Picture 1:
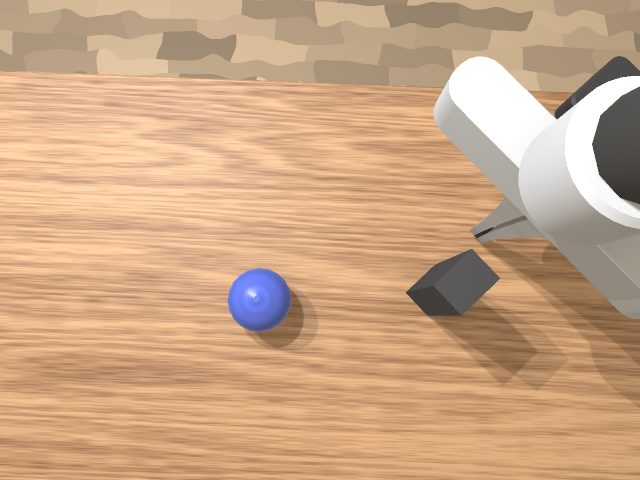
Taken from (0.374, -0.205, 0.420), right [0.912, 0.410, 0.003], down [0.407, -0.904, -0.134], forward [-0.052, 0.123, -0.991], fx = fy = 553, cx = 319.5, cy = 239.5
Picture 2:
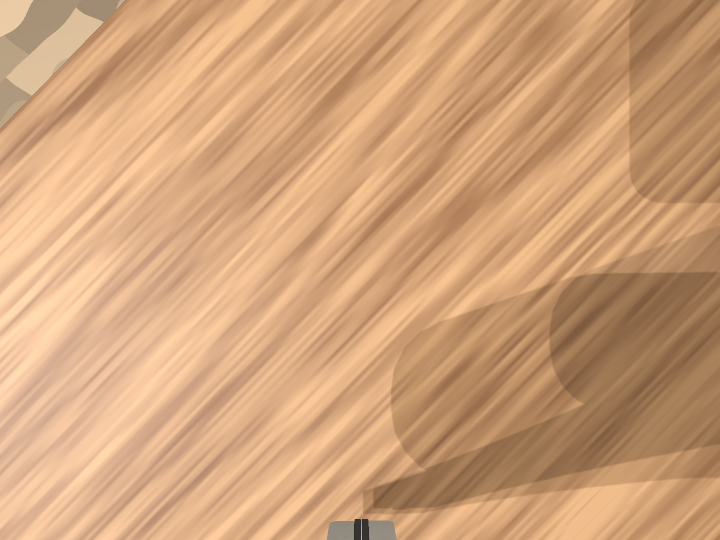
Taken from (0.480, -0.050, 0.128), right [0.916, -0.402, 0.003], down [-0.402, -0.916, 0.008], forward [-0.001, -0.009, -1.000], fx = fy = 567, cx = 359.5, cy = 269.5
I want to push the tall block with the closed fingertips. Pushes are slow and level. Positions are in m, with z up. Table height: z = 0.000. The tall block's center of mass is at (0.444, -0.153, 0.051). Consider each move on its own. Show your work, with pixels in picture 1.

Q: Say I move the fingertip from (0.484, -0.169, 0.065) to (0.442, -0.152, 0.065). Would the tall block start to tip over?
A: Center of mass: (446, 286)
Path: (499, 334) to (449, 282)
The push is 0.065 m up, and the edge of the base is 0.012 m past the center of mass.
Tipping takes table friction over about 0.2, and most tables have more.
Answer: Yes.

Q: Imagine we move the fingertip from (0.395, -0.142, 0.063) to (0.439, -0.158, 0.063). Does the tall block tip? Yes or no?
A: Center of mass: (446, 286)
Path: (387, 239) to (439, 289)
The push is 0.063 m up, and the edge of the base is 0.014 m past the center of mass.
Tipping takes table friction over about 0.2, and most tables have more.
Answer: Yes
